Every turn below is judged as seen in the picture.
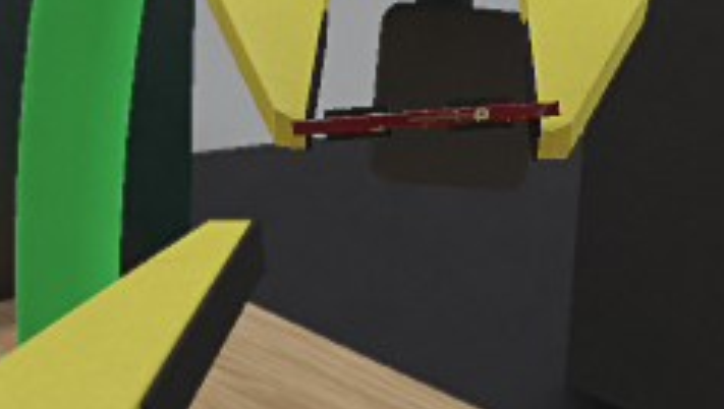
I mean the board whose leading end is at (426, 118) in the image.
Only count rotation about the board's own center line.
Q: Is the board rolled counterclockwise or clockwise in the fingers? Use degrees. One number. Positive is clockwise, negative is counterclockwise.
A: -7

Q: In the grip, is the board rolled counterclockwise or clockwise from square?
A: counterclockwise

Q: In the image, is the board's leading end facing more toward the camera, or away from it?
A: toward
